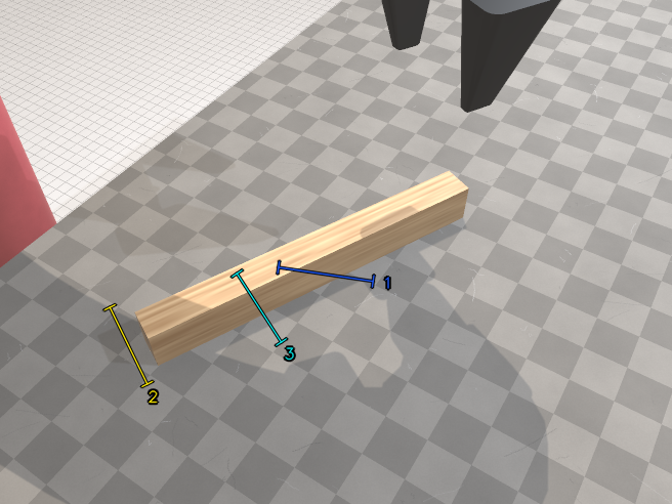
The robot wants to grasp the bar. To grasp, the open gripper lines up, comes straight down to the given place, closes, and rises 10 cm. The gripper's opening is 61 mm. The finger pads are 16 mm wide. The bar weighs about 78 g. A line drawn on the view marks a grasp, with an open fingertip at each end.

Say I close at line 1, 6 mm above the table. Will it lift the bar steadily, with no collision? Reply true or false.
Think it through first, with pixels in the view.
Open fingertips: (278, 267) and (373, 281)
Way in: a finger hits the bar at (268, 252).
Answer: false
